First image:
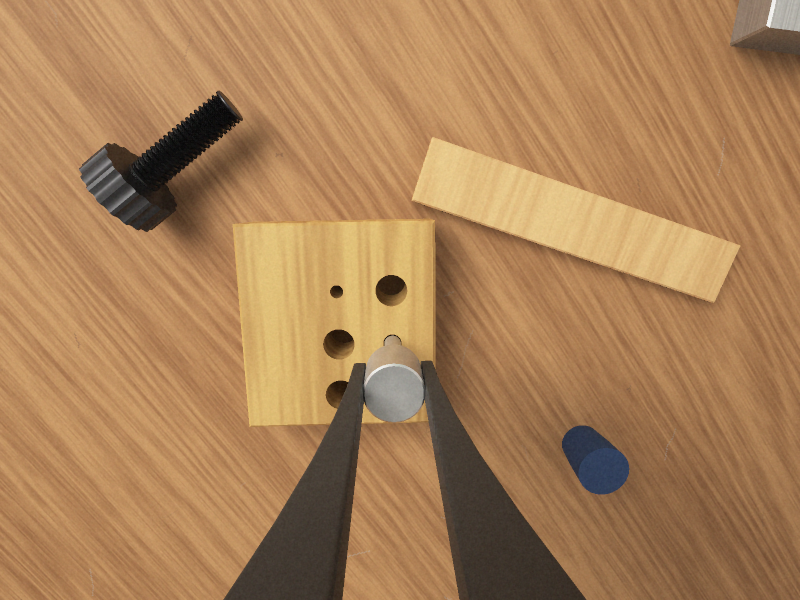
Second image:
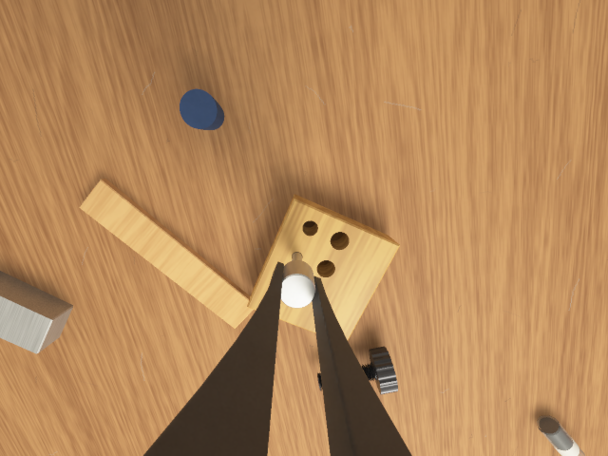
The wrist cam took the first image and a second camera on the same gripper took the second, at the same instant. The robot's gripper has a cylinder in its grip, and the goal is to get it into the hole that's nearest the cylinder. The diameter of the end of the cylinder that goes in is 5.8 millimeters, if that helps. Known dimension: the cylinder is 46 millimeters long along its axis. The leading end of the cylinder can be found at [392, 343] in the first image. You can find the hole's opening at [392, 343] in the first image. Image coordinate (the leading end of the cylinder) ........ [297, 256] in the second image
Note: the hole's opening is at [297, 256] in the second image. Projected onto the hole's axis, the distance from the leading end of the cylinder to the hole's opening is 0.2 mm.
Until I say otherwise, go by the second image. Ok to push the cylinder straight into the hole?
Yes. It's lined up and straight, so push it straight in.
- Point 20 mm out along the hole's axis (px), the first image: [393, 361]
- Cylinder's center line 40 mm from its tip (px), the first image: [393, 386]
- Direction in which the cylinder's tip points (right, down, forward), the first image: [-0.02, -0.19, 0.98]
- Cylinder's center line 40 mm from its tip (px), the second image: [297, 286]
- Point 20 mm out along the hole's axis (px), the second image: [297, 269]
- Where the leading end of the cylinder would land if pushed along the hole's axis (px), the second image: [297, 256]
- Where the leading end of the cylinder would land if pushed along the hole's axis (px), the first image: [392, 343]
